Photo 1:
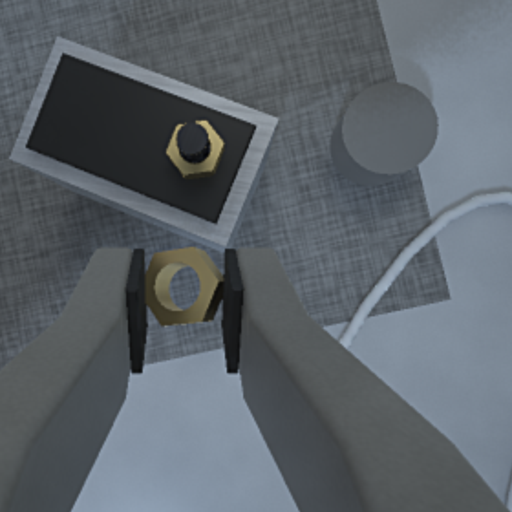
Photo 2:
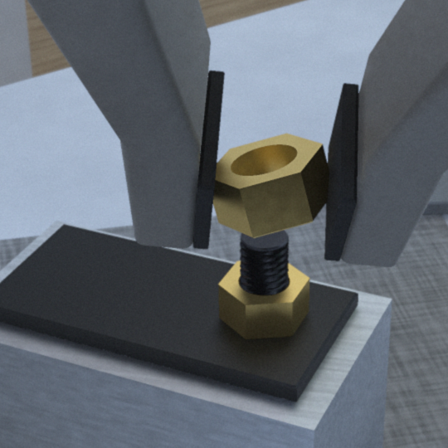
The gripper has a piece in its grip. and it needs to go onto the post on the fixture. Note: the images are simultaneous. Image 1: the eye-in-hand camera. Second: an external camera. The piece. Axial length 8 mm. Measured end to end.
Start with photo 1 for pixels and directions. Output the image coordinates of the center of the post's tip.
[191, 138]
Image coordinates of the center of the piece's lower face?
[190, 288]
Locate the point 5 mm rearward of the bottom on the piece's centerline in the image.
[182, 287]
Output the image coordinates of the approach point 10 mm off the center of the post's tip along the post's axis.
[188, 128]
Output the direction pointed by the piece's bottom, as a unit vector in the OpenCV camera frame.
[0.35, 0.08, 0.93]
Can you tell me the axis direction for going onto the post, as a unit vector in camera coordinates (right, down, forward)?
[0.11, 0.01, 0.99]
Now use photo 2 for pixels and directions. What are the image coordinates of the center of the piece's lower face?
[277, 209]
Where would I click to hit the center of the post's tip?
[264, 235]
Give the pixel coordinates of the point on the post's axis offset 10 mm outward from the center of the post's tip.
[264, 191]
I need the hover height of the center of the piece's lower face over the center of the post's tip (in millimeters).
31.5 mm
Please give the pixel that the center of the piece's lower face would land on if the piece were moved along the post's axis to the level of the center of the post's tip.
[275, 372]
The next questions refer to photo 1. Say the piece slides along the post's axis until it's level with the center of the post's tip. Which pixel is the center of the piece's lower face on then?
[199, 285]
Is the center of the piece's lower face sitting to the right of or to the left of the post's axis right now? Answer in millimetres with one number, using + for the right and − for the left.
2.3
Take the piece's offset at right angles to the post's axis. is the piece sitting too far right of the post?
yes
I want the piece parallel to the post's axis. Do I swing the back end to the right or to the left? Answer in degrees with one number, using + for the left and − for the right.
-14
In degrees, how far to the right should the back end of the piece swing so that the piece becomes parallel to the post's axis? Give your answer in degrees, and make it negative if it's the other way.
14
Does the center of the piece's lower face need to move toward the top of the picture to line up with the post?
Yes
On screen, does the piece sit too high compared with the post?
No
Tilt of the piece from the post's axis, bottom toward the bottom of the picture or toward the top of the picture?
Down
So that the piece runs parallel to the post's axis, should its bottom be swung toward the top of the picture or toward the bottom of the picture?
Up
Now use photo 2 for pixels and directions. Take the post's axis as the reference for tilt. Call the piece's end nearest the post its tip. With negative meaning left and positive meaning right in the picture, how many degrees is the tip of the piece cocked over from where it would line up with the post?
14°
